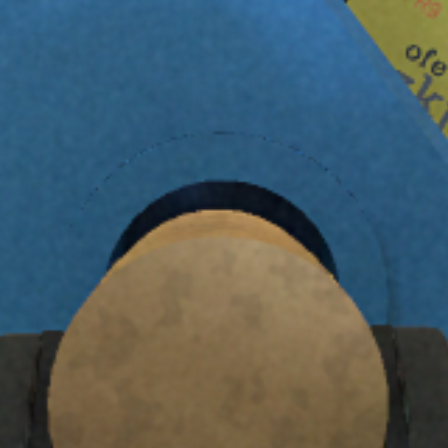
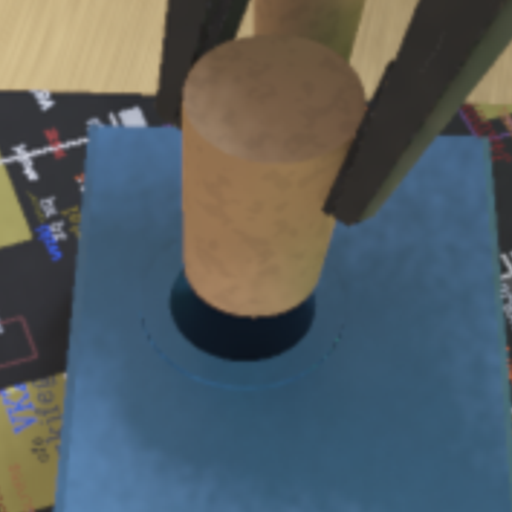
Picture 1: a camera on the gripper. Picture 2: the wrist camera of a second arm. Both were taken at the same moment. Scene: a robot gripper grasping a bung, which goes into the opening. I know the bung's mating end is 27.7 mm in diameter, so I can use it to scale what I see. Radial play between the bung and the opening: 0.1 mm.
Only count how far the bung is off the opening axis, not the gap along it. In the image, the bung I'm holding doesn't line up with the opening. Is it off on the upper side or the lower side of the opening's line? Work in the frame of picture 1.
lower
